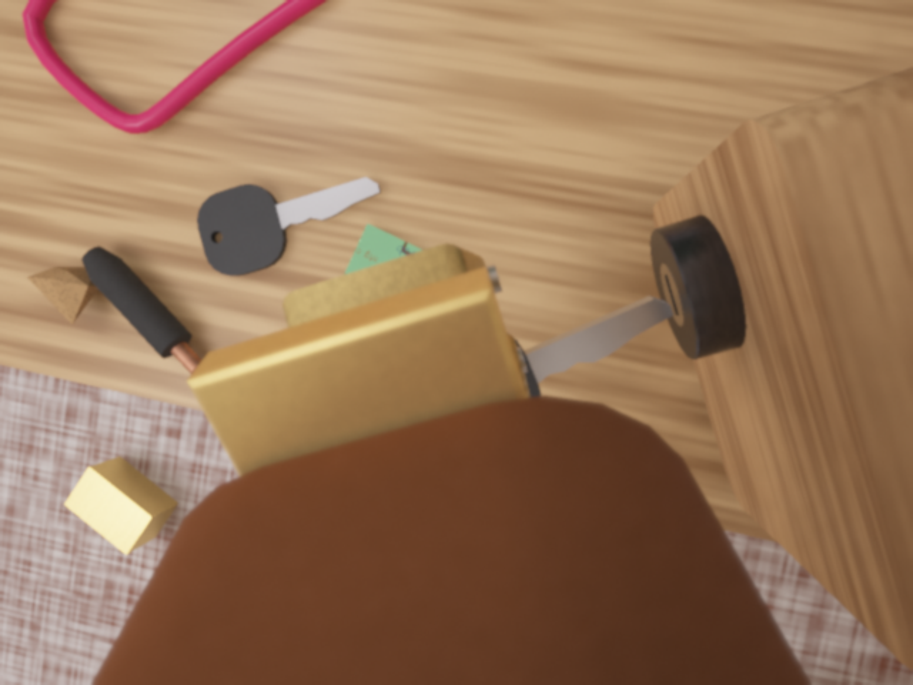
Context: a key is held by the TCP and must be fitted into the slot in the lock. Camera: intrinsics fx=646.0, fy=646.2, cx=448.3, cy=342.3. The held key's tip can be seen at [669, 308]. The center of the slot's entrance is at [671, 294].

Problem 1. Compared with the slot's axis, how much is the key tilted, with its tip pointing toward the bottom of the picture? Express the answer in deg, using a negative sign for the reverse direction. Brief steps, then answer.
Tip at [669, 308]
30 mm back along its center line: [545, 362]
If it were straight, that would be at [539, 345]
The difference has a component of 17.2 px toward the bottom of the picture
At about 4.39 px/mm, that's 17.2 / 4.39 = 3.9 mm
Its rear end leans asin(3.9 / 30) = 7° that way, so its tip points toward the top of the picture
=> -7
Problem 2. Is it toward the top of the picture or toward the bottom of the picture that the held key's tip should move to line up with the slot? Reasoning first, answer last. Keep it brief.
Tip at [669, 308], slot at [671, 294]
Gap along the axis ≈ 1.4 mm
Pushed straight in, it lands at [675, 306]
Its miss has a component of 12.6 px toward the bottom of the picture
Scale that way ≈ 4.48 px/mm
Offset = 12.6 / 4.48 = 2.8 mm
=> up
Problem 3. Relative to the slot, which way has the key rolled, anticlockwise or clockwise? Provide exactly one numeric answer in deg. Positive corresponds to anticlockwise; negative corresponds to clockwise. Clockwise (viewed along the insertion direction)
-23
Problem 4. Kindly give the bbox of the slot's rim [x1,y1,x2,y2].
[664, 274, 679, 315]
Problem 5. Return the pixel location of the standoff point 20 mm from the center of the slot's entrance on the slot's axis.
[584, 320]
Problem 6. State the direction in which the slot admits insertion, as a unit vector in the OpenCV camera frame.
[0.95, -0.28, -0.15]
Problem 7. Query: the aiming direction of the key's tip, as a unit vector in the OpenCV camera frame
[0.91, -0.40, -0.07]
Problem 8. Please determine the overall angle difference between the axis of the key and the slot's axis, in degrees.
9 degrees
